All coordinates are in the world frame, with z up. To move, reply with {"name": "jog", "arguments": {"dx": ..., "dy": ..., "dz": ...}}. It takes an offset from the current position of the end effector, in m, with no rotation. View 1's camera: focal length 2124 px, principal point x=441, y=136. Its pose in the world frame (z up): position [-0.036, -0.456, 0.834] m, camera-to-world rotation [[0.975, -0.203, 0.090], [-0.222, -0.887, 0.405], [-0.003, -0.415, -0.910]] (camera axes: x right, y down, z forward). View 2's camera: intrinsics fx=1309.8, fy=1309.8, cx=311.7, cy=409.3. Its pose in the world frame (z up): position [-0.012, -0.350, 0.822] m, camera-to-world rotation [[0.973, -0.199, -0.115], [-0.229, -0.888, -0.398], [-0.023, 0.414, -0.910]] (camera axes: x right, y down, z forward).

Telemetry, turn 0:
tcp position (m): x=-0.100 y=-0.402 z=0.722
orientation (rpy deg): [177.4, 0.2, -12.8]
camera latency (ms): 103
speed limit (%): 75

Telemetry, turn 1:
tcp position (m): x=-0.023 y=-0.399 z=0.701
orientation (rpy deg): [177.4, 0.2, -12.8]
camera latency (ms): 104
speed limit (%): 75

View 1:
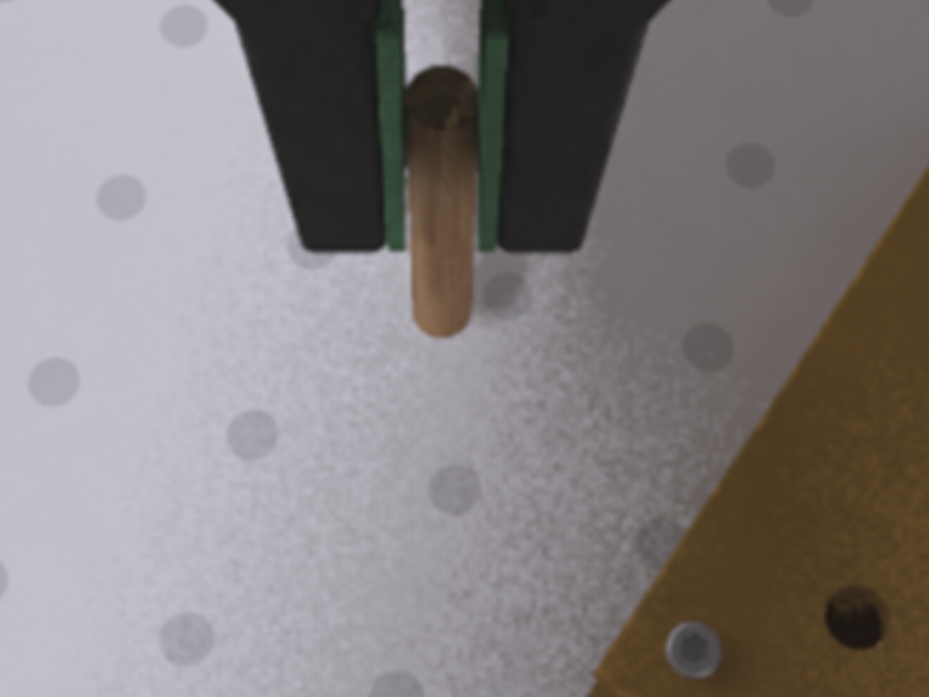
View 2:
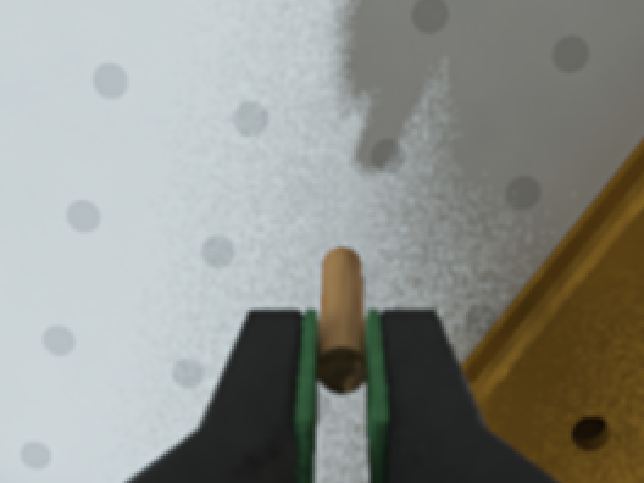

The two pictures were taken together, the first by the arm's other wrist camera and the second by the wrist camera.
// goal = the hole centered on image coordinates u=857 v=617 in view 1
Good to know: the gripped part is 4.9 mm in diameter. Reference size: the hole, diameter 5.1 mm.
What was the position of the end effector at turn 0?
x=-0.100 y=-0.402 z=0.722
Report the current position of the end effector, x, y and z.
x=-0.023 y=-0.399 z=0.701
